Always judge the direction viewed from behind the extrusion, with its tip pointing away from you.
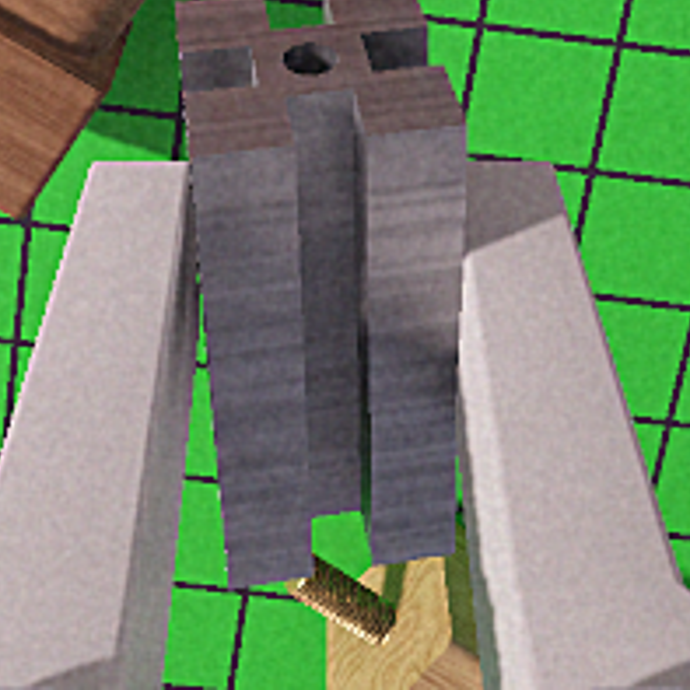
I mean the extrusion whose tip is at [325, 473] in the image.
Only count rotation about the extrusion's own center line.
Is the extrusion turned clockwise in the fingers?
No
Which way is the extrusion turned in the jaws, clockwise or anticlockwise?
Anticlockwise
